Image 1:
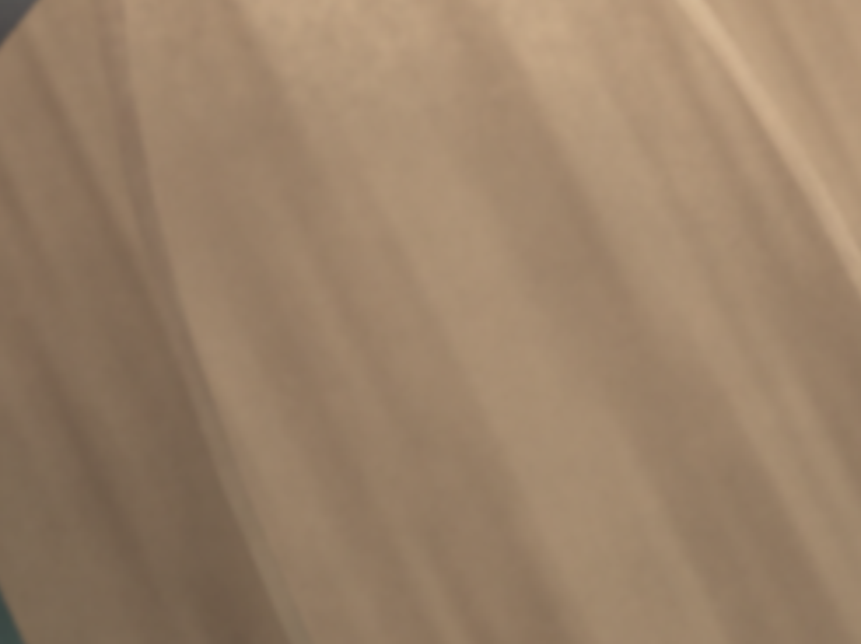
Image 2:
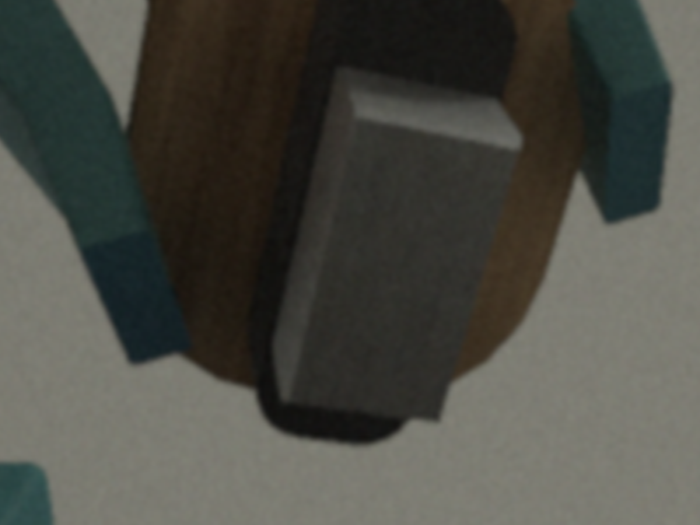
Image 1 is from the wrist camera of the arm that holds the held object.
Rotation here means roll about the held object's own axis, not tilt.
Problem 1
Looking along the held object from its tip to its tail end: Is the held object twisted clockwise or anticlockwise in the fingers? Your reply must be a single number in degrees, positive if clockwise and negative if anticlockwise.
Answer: 26
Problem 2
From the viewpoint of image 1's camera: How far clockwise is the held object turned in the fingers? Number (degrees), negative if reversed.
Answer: -26
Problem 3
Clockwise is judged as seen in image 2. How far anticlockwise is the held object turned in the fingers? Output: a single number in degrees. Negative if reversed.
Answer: -26
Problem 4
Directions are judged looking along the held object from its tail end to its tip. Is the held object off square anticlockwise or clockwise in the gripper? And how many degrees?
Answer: Anticlockwise, 26 degrees
